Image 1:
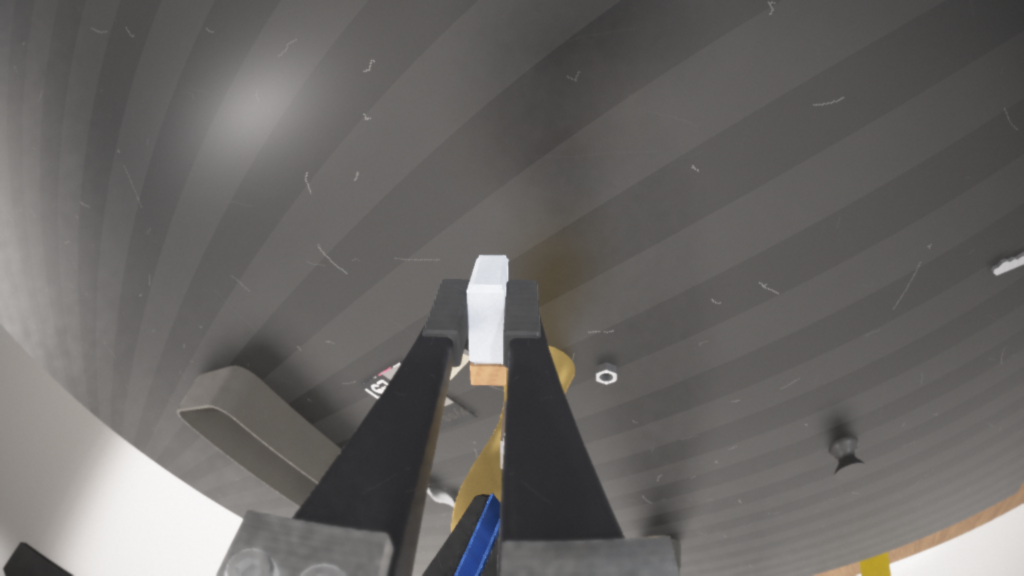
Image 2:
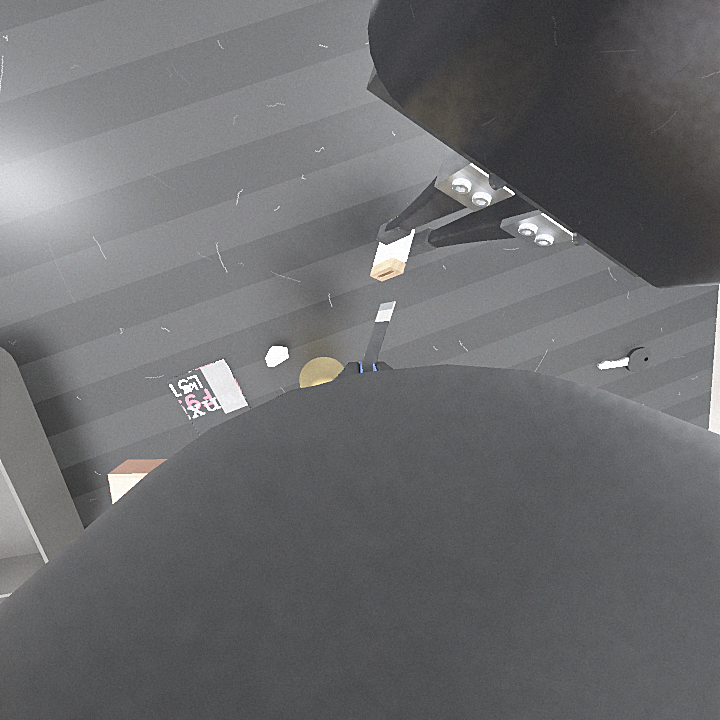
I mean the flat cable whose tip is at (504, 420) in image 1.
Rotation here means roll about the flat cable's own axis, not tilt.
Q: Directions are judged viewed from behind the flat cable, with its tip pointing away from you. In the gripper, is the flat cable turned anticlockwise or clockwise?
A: clockwise
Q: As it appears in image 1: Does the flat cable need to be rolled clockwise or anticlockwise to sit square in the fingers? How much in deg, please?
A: clockwise, 21 degrees
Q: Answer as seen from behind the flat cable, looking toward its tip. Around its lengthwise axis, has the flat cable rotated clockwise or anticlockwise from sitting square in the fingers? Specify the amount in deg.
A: clockwise, 21 degrees
